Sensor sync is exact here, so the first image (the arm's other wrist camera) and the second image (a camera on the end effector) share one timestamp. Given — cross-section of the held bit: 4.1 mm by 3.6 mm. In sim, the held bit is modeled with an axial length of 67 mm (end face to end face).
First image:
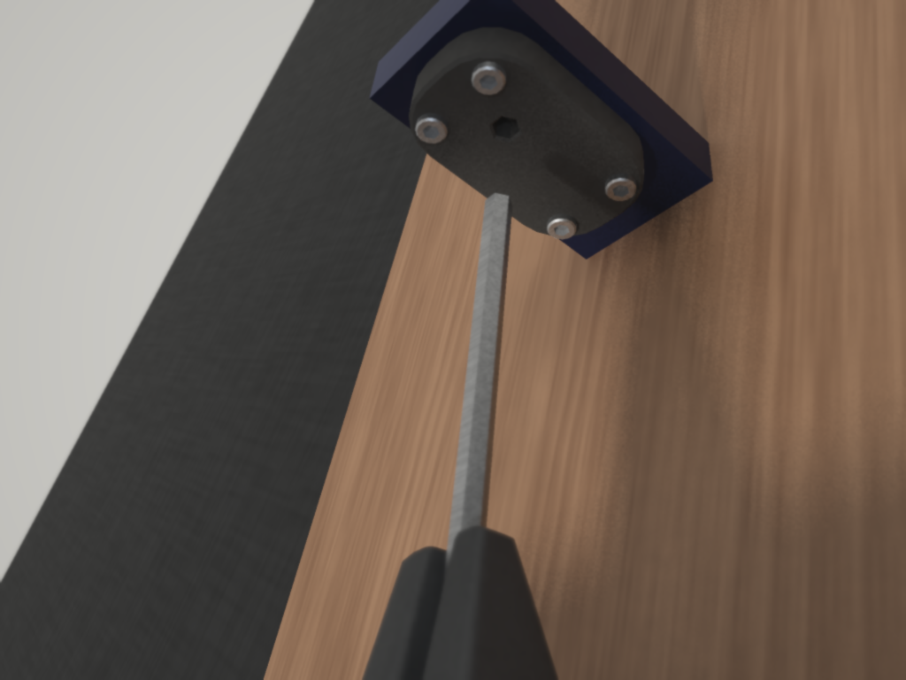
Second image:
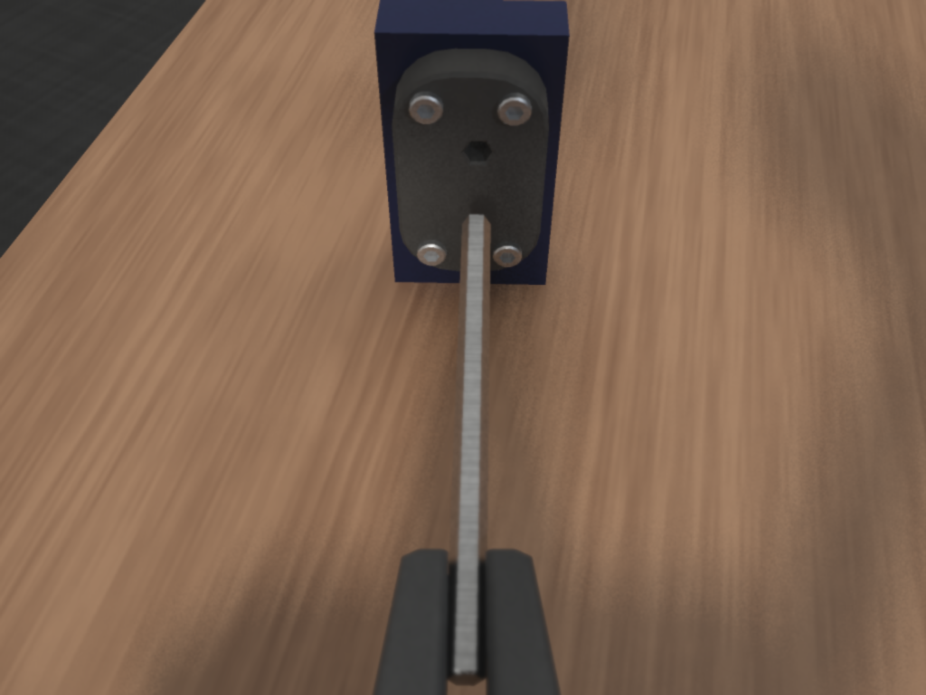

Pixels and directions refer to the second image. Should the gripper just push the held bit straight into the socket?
Yes. It's lined up and straight, so push it straight in.

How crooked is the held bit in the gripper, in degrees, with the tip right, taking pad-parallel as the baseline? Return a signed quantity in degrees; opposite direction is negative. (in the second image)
1.3
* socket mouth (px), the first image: (505, 129)
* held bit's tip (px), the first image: (499, 201)
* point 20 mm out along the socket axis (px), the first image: (497, 219)
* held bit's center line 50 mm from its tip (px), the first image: (469, 513)
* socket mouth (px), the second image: (478, 153)
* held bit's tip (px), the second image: (476, 222)
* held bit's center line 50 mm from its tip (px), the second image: (468, 527)
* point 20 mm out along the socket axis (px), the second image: (475, 239)
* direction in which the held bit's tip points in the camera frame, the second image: [0.02, -0.76, 0.65]
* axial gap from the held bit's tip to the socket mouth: 16.4 mm
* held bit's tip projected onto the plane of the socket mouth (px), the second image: (478, 153)
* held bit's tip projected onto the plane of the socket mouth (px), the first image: (506, 129)

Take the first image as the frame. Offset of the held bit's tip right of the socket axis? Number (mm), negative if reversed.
0.0
